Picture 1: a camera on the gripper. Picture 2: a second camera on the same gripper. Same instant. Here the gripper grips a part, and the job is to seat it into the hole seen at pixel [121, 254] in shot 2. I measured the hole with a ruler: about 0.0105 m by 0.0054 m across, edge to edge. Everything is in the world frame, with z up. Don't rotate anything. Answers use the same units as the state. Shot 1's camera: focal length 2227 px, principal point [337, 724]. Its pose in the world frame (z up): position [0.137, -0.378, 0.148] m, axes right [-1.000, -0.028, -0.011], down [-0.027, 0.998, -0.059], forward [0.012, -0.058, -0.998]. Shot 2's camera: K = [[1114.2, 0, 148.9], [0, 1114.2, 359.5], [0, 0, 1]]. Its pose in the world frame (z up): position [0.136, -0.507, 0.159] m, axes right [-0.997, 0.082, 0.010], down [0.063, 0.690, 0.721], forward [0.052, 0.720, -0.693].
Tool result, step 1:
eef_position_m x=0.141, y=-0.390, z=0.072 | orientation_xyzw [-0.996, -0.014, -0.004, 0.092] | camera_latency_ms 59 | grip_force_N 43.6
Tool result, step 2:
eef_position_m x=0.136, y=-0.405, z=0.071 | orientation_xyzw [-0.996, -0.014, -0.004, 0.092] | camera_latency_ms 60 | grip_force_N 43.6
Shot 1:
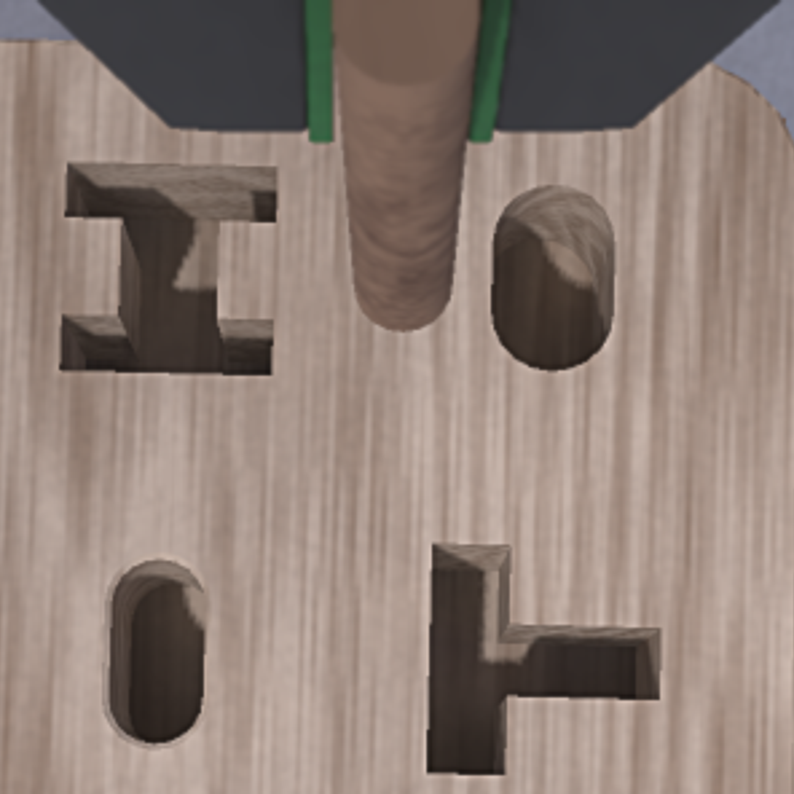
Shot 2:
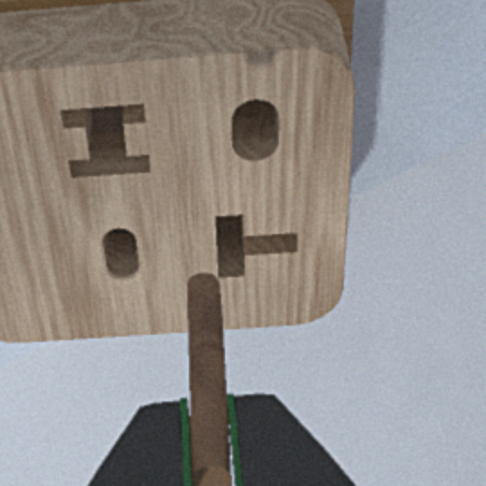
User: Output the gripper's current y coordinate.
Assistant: -0.405

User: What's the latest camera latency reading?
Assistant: 60 ms

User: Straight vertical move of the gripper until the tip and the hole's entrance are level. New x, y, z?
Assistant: x=0.136, y=-0.405, z=0.042

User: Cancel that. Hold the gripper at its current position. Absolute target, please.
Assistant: x=0.136, y=-0.405, z=0.071

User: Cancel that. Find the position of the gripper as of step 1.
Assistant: x=0.141, y=-0.390, z=0.072
